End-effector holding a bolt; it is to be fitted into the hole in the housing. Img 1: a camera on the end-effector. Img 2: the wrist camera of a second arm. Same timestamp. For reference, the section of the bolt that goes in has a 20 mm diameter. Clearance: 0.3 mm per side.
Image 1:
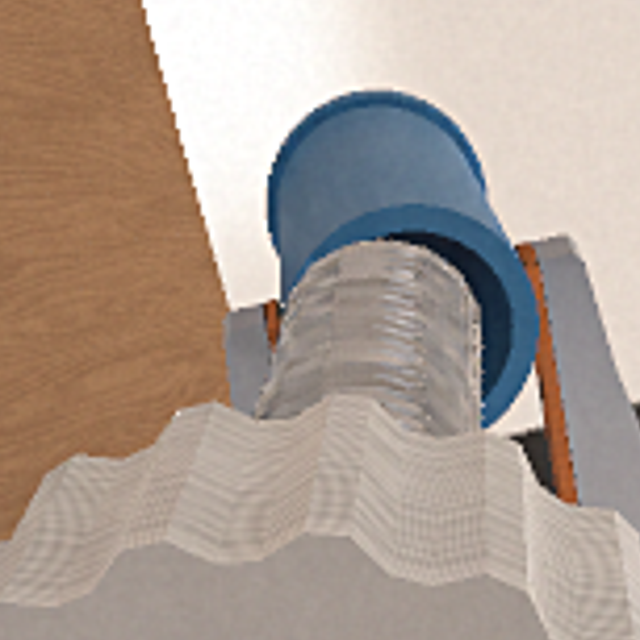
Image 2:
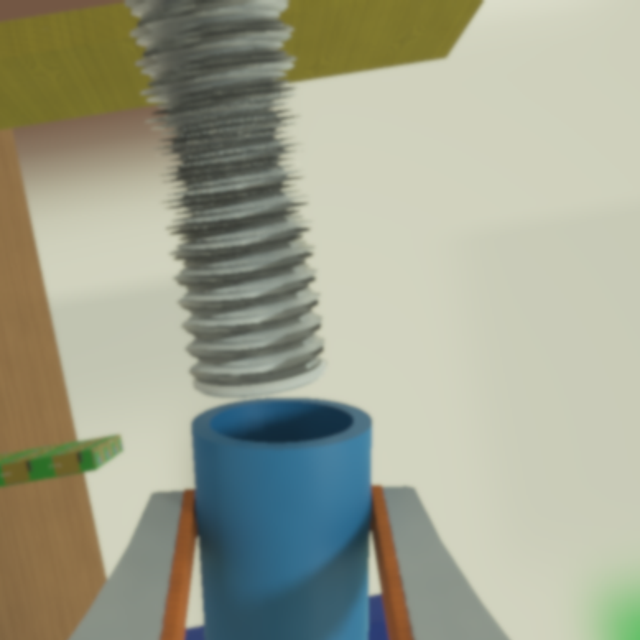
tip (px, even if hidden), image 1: (382,335)
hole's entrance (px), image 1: (411,332)
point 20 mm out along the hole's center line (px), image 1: (426,387)
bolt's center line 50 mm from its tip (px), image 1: (354,523)
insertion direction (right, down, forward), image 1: [-0.03, -0.41, 0.91]
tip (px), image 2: (260,379)
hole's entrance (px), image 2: (281,420)
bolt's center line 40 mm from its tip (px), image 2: (216,63)
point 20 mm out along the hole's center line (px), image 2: (278,276)
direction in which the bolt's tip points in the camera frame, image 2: [0.12, 0.91, 0.39]
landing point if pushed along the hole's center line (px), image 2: (261,417)
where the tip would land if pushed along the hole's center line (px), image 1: (378,321)
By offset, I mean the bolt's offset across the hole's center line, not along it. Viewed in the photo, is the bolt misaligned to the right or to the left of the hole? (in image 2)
Left
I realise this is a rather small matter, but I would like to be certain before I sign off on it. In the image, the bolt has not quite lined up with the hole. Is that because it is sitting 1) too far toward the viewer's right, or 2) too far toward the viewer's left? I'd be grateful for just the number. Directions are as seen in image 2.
2
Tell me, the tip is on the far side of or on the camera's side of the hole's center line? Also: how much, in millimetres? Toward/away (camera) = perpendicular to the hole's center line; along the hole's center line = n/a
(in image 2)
far side, 2.0 mm
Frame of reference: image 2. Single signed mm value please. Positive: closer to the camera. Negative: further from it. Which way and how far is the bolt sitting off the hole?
-2.0
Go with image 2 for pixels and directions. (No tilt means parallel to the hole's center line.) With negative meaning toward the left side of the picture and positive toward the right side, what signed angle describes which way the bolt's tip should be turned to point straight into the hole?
-6°
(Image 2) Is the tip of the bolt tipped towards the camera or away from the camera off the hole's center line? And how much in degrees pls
away, 1 degree
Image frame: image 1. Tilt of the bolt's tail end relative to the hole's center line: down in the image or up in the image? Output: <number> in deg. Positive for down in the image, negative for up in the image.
2
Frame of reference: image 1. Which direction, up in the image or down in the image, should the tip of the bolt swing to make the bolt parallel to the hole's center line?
down
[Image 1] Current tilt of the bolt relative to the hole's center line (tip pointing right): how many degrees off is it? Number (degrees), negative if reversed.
6
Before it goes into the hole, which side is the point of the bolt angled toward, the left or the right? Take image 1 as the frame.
It's angled toward the right.
